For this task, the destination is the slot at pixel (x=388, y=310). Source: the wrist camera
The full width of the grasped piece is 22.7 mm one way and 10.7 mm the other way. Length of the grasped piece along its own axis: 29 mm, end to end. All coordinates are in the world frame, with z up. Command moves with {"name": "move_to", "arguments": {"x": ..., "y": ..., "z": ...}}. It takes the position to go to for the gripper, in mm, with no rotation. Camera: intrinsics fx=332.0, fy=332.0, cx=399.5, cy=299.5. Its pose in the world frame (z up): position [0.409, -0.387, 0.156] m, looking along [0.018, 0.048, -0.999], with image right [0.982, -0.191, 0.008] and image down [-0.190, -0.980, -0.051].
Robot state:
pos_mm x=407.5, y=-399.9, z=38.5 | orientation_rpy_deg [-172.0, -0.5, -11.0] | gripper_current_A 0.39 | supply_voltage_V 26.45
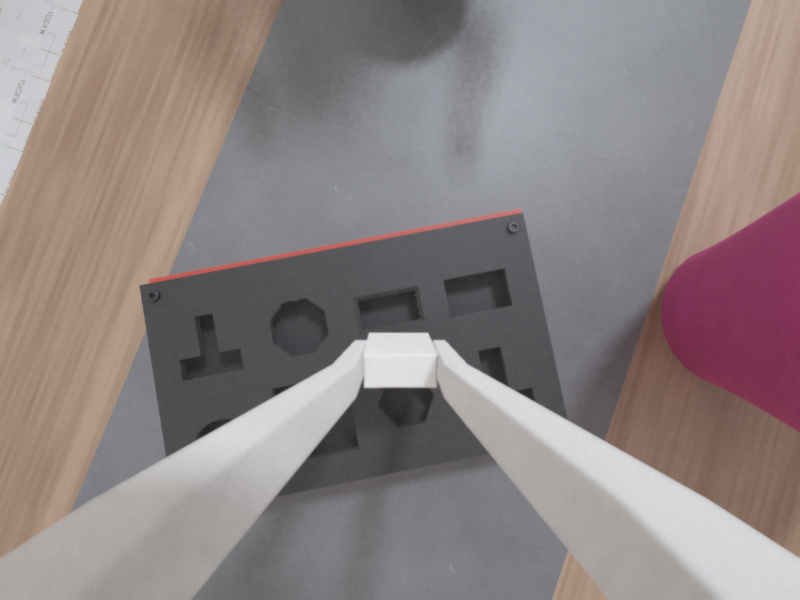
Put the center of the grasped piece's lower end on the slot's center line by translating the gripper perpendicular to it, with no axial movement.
{"name": "move_to", "arguments": {"x": 406.4, "y": -385.2, "z": 38.5}}
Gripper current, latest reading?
0.39 A
